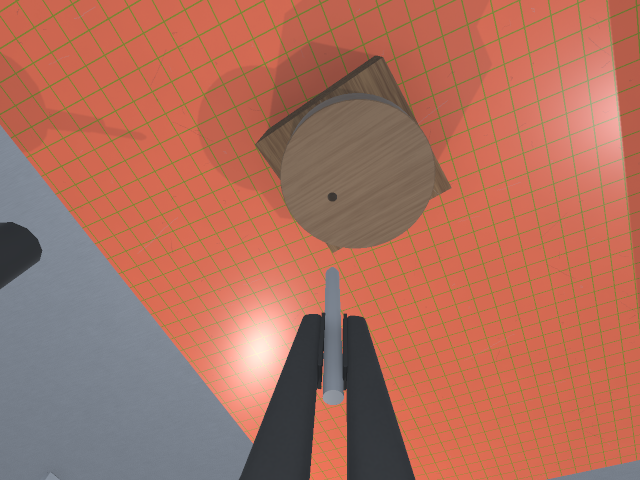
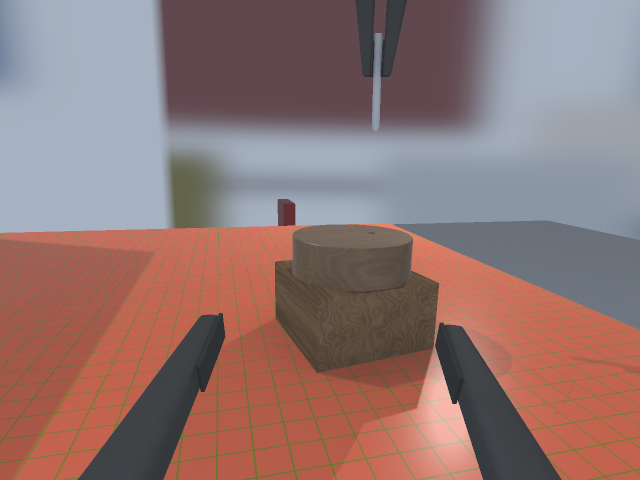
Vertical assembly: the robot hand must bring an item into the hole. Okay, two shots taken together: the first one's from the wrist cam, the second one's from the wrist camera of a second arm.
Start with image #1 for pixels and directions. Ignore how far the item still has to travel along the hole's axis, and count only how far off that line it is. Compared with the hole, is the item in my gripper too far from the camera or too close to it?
It's too far from the camera.
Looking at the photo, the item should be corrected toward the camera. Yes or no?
Yes
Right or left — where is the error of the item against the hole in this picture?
Right
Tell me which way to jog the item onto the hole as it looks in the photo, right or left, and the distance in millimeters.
Left, 1.0 millimeters
